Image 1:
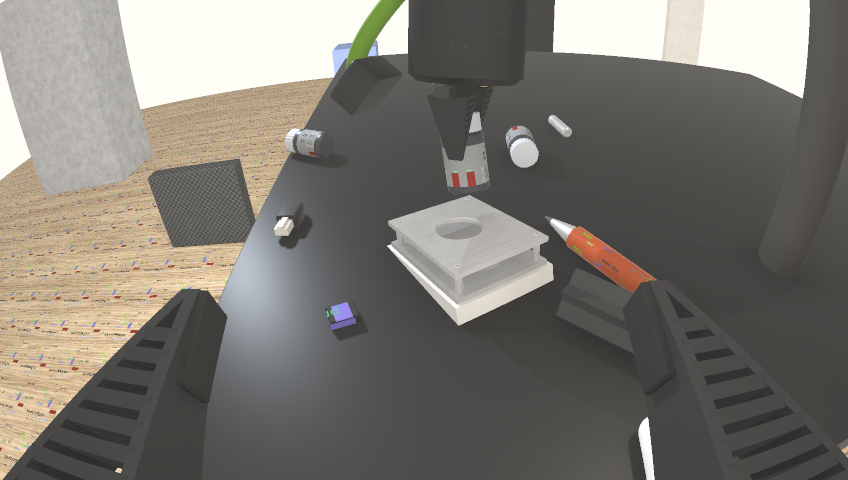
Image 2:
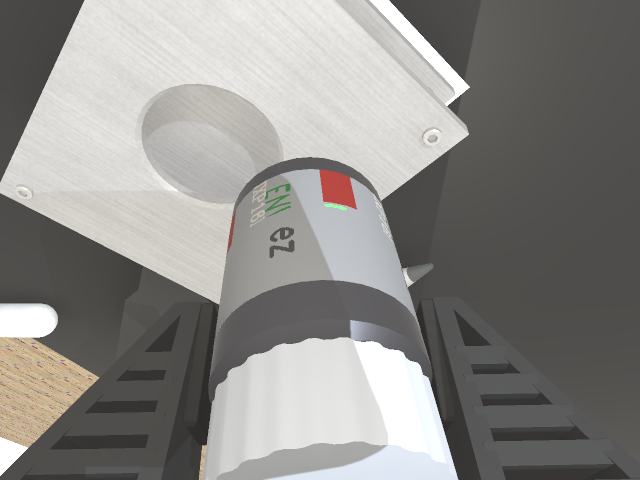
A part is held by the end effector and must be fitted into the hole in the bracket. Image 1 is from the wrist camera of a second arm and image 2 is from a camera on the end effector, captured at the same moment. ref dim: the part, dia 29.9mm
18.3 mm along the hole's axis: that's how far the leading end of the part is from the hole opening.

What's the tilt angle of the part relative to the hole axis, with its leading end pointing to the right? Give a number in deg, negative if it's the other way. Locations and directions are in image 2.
-5

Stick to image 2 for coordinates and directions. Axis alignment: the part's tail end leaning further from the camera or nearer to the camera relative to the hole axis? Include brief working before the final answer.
Leading end at x=308, y=218
30 mm back along its center line: x=317, y=335
If it were straight, that would be at x=295, y=348
The difference has a component of 14.9 px nearer to the camera
At about 3.74 px/mm, that's 14.9 / 3.74 = 4.0 mm
Its tail end leans asin(4.0 / 30) = 8° that way, so its leading end points further from the camera
=> nearer
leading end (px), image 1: x=469, y=190
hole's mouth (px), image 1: x=459, y=227
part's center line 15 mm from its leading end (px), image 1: x=466, y=169
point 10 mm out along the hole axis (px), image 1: x=458, y=214
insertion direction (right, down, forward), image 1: [0.10, 0.88, 0.47]
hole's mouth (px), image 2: x=210, y=153
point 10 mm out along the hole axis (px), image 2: x=200, y=180
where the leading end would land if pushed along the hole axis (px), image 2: x=313, y=165
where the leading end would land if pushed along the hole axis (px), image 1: x=470, y=213
